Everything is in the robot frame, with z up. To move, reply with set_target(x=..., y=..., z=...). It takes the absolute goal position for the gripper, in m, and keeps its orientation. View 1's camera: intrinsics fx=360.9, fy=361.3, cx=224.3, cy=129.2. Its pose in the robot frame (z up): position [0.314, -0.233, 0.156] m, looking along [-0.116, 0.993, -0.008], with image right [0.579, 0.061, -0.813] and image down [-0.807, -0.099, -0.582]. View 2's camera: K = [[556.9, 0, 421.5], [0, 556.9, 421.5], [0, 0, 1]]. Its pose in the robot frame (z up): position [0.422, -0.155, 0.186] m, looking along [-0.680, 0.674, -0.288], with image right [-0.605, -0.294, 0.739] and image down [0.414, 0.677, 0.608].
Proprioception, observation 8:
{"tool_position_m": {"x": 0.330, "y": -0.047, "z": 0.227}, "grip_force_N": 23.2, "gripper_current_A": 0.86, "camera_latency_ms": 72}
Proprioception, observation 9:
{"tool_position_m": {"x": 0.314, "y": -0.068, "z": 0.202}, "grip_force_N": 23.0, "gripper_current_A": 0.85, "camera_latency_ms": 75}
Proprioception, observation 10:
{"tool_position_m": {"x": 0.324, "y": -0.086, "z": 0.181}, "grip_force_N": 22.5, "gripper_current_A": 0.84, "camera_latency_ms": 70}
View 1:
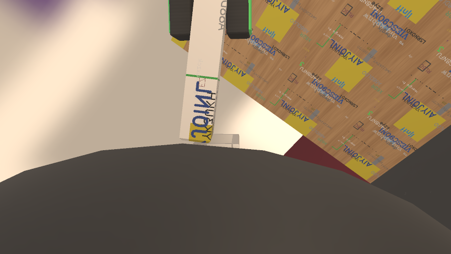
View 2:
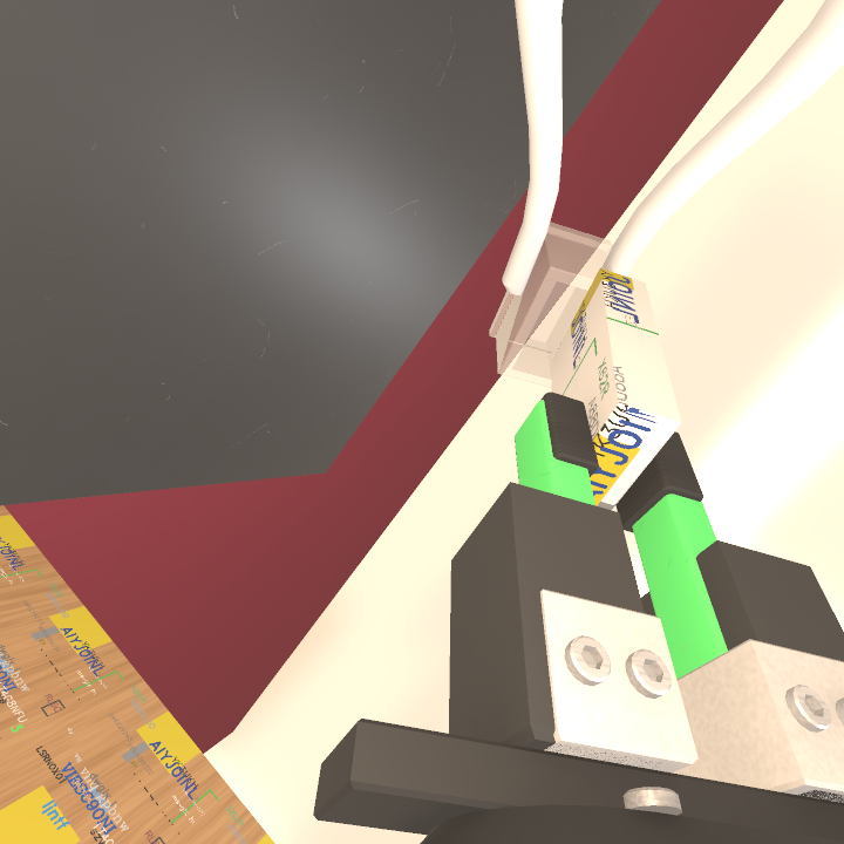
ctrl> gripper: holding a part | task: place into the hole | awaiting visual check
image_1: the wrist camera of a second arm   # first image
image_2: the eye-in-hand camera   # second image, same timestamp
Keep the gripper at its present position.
set_target(x=0.324, y=-0.086, z=0.181)
